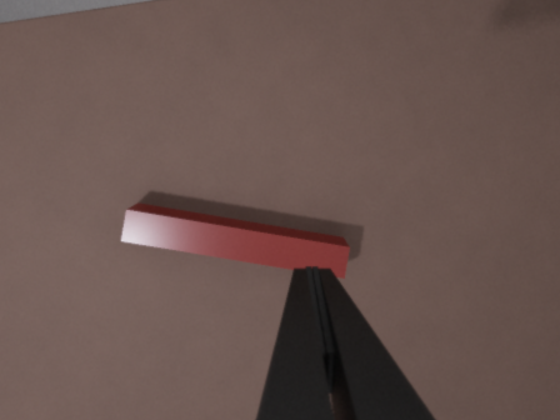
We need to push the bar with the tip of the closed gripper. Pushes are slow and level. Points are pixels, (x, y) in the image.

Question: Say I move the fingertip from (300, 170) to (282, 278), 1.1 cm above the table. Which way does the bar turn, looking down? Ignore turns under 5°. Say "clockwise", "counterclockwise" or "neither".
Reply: clockwise
